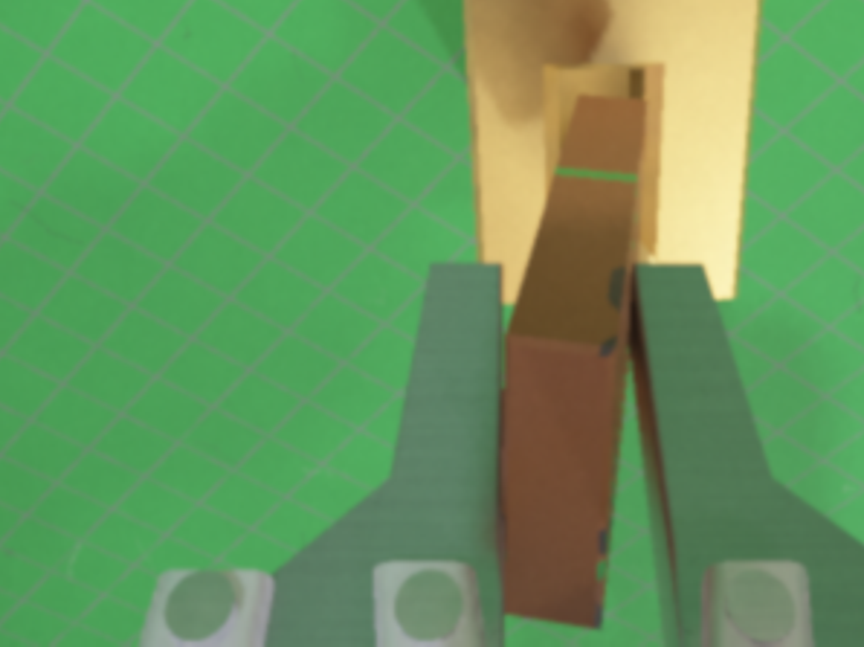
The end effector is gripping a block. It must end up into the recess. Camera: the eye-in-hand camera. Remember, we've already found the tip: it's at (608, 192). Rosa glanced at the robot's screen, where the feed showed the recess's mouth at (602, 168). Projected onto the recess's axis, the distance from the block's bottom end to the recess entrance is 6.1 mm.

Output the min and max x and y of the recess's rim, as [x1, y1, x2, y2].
[560, 77, 647, 252]

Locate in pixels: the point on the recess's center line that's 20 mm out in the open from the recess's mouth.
(618, 288)

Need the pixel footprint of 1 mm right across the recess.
8.3

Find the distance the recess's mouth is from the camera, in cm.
13.5 cm

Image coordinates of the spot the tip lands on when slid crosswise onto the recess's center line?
(607, 201)

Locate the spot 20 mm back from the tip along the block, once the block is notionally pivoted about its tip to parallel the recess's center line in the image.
(626, 323)

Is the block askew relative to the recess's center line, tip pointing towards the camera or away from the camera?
Away

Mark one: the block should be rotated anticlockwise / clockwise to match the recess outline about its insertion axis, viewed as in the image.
anticlockwise

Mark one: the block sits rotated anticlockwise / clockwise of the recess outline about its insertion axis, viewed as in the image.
clockwise

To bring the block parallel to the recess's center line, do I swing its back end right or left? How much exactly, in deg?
8° right

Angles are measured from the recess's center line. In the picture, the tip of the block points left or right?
right
